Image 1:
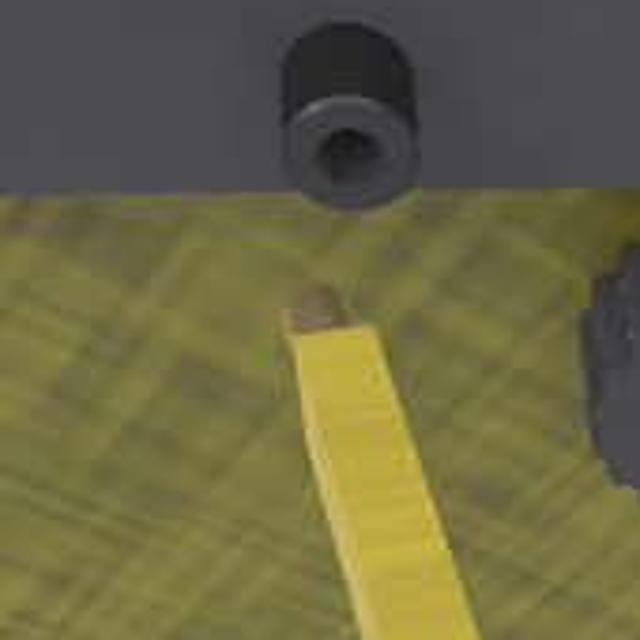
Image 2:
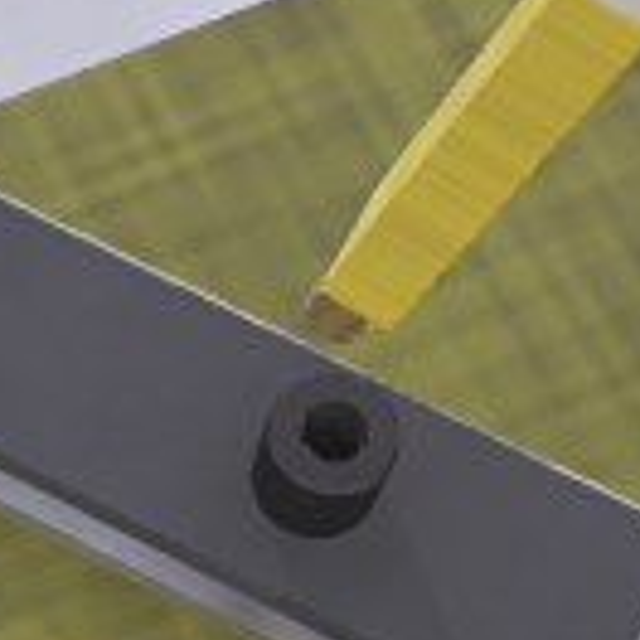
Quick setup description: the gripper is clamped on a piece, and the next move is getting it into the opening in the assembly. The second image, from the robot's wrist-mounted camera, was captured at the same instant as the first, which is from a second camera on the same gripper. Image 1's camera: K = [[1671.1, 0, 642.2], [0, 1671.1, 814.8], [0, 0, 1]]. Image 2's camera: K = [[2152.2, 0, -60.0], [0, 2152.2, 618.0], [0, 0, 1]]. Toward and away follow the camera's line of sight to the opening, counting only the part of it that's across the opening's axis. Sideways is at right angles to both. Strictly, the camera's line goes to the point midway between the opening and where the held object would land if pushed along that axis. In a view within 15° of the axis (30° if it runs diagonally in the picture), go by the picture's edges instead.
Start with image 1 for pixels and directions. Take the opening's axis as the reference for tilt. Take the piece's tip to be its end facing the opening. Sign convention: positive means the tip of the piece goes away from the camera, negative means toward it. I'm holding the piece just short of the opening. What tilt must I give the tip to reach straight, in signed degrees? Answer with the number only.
-5.5

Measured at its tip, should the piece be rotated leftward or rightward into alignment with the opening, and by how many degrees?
Rightward, 10.3°

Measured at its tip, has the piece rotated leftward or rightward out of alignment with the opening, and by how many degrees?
Leftward, 10.3°

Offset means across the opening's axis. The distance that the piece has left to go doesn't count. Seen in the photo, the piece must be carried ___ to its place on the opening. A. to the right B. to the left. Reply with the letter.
A

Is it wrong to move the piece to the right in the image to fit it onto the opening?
No

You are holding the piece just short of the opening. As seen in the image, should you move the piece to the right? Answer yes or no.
Yes
